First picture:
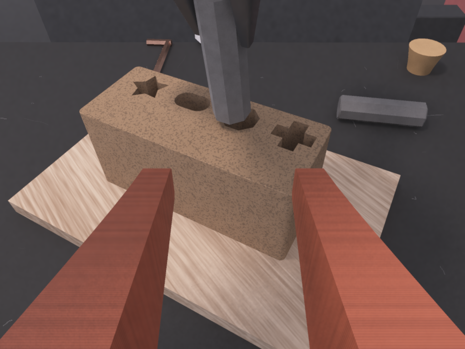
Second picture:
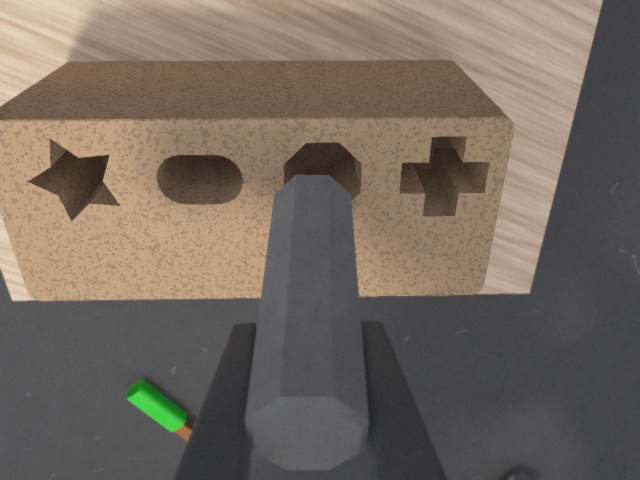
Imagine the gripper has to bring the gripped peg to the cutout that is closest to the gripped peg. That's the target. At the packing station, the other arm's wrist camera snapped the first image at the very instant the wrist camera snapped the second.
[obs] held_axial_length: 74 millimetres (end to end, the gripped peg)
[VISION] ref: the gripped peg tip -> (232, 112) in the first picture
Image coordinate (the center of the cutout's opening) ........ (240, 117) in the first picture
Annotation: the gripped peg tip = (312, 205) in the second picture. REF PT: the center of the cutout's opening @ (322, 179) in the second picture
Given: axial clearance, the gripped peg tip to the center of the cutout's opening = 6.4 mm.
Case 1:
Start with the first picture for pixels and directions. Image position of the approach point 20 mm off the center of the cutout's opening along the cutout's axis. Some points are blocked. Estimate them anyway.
(240, 90)
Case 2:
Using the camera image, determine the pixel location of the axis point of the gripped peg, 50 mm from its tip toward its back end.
(222, 36)
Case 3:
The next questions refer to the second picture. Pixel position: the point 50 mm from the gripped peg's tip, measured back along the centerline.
(309, 336)
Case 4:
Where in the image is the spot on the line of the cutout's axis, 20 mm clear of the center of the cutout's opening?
(324, 212)
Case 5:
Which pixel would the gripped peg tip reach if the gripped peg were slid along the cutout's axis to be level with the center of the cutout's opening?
(312, 195)
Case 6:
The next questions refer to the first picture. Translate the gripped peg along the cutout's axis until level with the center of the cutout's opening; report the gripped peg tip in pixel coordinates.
(232, 120)
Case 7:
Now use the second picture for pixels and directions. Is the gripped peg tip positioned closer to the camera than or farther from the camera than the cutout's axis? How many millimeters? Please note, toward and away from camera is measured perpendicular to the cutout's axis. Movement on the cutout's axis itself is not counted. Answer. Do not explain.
farther, 4.9 mm
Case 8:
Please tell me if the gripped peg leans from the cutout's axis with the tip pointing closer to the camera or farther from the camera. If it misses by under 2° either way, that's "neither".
closer
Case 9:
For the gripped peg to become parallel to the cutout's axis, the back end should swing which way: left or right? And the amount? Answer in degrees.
right, 2°
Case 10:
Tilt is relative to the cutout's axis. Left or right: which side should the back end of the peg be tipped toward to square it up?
Right
